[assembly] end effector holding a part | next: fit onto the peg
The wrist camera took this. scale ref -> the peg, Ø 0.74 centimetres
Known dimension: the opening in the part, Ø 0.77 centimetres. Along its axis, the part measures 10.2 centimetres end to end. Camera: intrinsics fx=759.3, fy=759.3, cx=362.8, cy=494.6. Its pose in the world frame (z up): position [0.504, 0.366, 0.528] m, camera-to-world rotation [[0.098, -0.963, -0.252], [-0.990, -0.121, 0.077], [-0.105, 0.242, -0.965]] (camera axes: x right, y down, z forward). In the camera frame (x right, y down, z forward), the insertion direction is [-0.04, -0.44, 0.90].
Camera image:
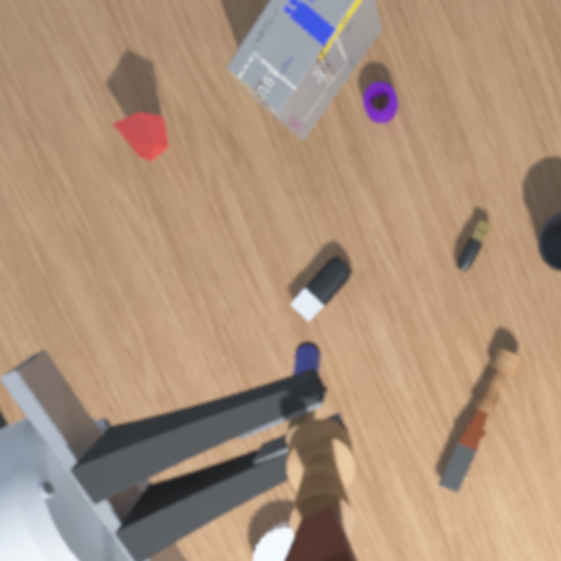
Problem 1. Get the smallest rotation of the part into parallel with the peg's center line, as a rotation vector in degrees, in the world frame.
[-1, -1, 0]

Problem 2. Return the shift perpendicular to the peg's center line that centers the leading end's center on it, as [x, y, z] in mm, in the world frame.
[-2.1, 5.4, 0.5]

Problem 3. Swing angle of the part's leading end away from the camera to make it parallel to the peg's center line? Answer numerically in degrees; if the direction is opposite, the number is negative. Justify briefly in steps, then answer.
If it were straight, the part would be seen about 22° from end-on
It's seen about 21° from end-on
Its back end leans 22 - 21 = 1° toward the camera, so its leading end points away from the camera
Final answer: -1

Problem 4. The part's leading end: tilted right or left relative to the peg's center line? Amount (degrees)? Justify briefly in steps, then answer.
Leading end at [320, 448]
50 mm back along its center line: [322, 539]
If it were straight, that would be at [317, 544]
The difference has a component of 4.7 px right
At about 5.07 px/mm, that's 4.7 / 5.07 = 0.9 mm
Its back end leans asin(0.9 / 50) = 1° that way, so its leading end points left
Final answer: Left, 1 deg

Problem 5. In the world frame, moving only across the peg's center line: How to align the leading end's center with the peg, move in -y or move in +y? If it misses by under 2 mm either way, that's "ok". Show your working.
Move right ≈ -5.5 mm, along [0.02, -0.99, -0.16]
Move away from the camera ≈ 2.0 mm, along [-0.98, 0.01, -0.19]
y: -5.5 × -0.99 + 2.0 × 0.01 = 5.5 mm
Final answer: +y

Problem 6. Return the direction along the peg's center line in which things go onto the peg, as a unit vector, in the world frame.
[0.19, 0.16, -0.97]

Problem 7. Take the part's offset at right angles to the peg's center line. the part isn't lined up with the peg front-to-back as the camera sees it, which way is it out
forward, toward the camera

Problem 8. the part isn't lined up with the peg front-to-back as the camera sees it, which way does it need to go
back, away from the camera

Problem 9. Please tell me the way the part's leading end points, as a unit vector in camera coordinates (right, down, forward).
[-0.06, -0.42, 0.91]

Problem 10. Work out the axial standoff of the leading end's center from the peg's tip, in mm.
10.5 mm

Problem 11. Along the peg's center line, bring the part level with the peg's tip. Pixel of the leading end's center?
[320, 433]
